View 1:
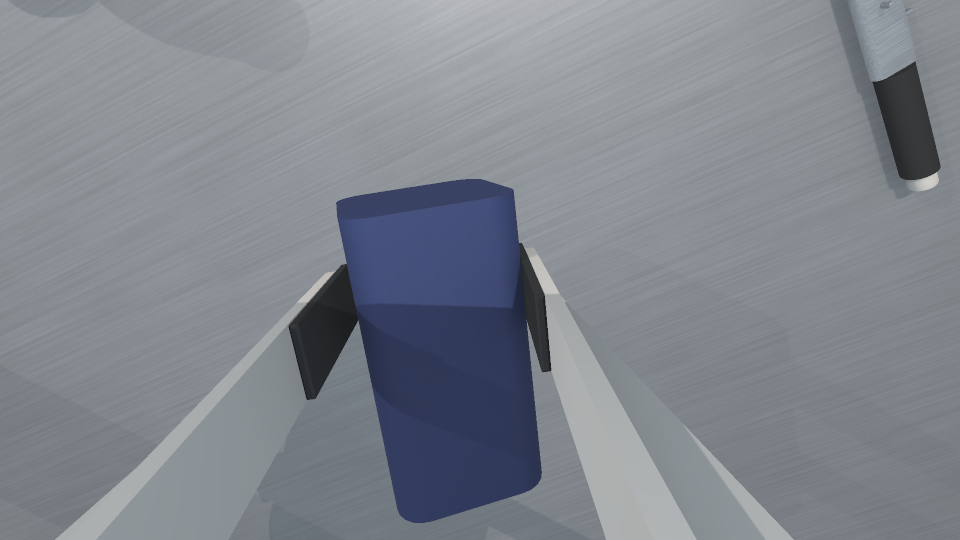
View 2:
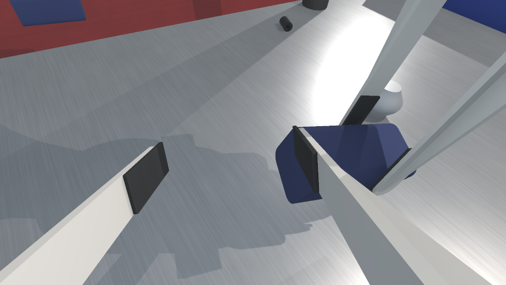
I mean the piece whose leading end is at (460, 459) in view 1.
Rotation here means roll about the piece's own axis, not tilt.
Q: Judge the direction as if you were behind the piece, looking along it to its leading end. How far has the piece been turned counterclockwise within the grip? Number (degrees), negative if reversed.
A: 15
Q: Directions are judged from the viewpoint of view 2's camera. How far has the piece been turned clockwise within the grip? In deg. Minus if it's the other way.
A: 15
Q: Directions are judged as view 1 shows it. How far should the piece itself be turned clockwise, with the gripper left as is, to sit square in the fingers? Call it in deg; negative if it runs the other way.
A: 15
